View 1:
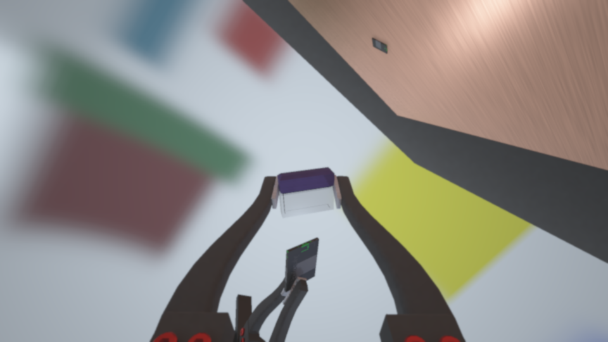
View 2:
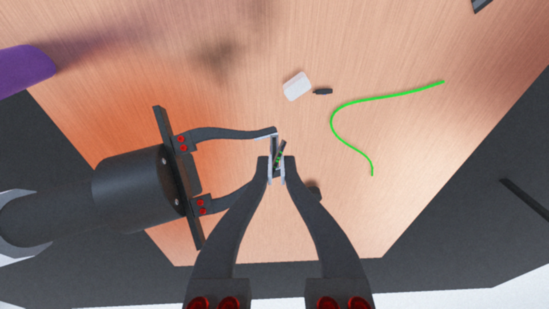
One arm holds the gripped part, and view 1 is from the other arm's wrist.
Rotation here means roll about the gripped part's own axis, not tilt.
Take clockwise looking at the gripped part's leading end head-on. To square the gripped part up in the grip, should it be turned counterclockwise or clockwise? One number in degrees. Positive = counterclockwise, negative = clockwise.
-22.8
